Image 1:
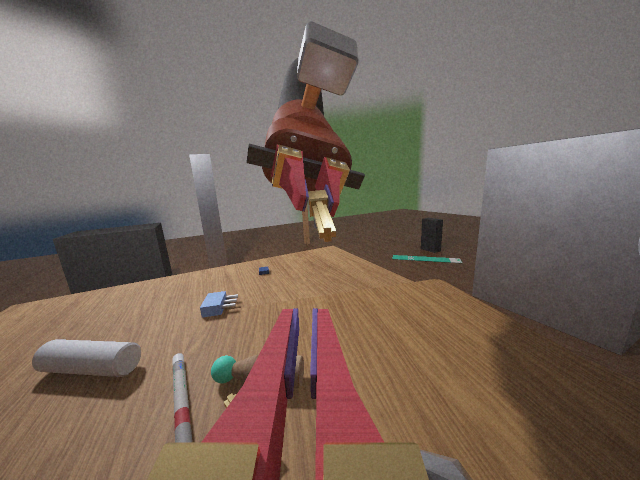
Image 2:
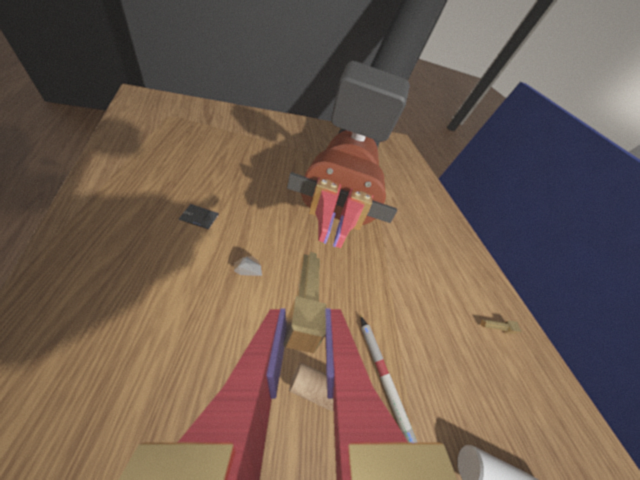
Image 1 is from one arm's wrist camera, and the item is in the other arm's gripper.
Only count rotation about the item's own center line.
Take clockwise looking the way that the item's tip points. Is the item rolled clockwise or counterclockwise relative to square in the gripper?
clockwise
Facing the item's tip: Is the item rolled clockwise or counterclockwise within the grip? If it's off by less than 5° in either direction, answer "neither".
counterclockwise
